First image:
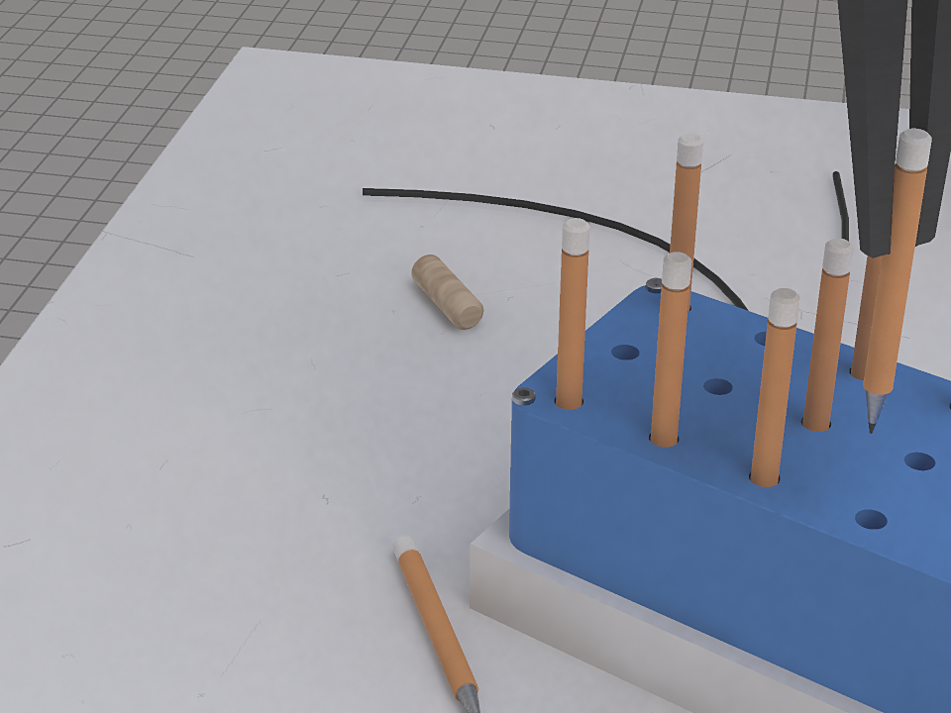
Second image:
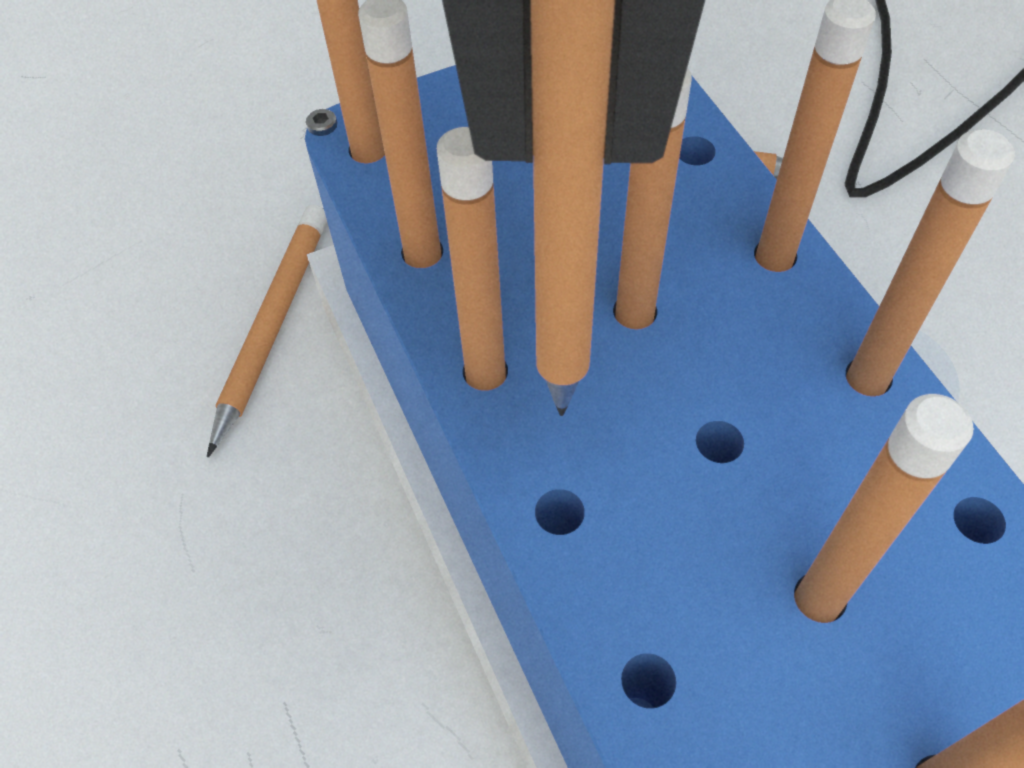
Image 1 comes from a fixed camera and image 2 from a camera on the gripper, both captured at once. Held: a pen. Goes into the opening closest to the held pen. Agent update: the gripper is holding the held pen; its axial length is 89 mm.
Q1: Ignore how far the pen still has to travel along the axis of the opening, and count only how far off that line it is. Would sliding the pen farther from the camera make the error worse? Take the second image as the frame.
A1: Yes

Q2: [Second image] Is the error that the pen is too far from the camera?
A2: Yes

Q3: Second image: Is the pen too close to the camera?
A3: No.
